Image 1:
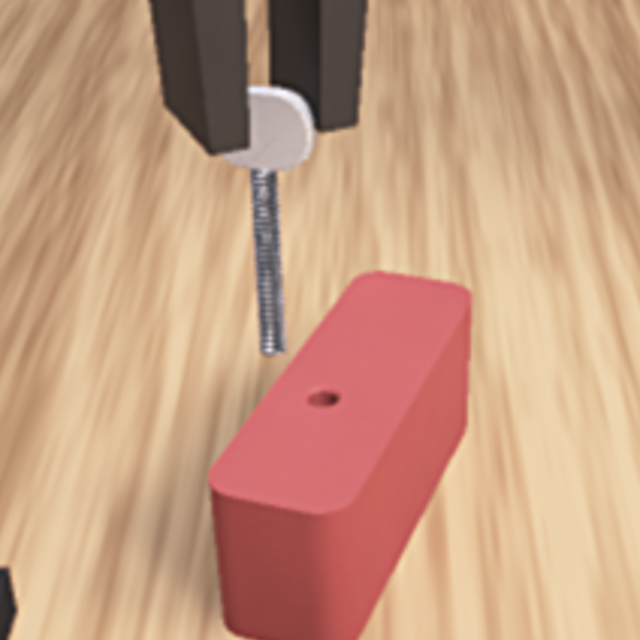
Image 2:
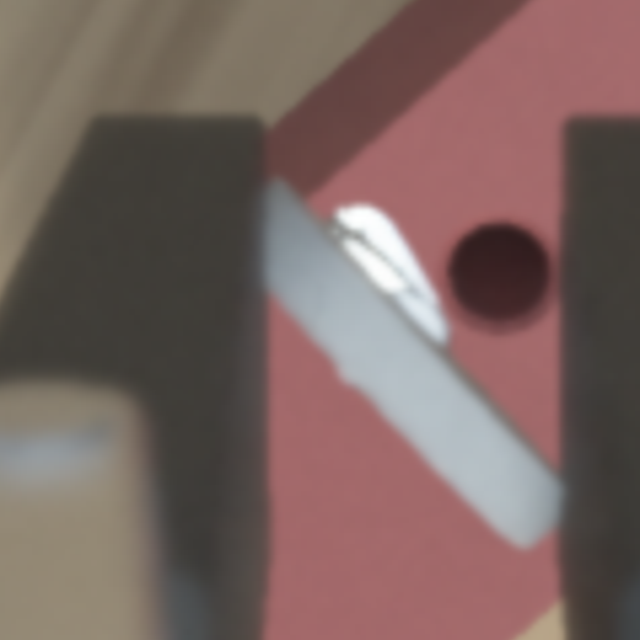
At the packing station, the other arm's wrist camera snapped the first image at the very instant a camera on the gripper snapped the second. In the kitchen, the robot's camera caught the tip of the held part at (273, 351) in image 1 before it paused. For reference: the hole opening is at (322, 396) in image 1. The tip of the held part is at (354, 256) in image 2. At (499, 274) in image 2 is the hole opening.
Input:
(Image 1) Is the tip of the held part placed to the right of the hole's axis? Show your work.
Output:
Leading end at (273, 351), hole at (322, 396)
Gap along the axis ≈ 10.0 mm
Pushed straight in, it lands at (276, 398)
Its miss has a component of 46.6 px to the left
Scale that way ≈ 5.56 px/mm
Offset = 46.6 / 5.56 = 8.4 mm
Answer: no

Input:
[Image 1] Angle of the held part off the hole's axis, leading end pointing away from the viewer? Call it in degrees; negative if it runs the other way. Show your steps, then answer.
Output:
If it were straight, the held part would be seen about 58° from end-on
It's seen about 67° from end-on
Its tail end leans 67 - 58 = 9° away from the viewer, so its leading end points toward the viewer
Answer: -9

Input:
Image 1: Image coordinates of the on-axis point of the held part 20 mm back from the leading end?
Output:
(267, 242)

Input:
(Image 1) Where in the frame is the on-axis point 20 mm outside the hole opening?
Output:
(319, 300)

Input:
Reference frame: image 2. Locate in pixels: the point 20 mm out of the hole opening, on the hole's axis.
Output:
(508, 377)

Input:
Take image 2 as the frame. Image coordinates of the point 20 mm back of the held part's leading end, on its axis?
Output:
(375, 305)

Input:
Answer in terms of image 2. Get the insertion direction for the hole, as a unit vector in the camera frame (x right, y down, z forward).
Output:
[0.00, -0.16, 0.99]

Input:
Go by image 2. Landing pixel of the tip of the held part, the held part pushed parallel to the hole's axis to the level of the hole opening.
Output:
(357, 211)

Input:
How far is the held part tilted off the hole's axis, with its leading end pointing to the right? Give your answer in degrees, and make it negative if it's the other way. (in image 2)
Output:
-4

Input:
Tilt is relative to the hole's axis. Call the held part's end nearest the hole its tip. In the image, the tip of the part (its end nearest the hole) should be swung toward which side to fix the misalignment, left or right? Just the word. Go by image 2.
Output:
right
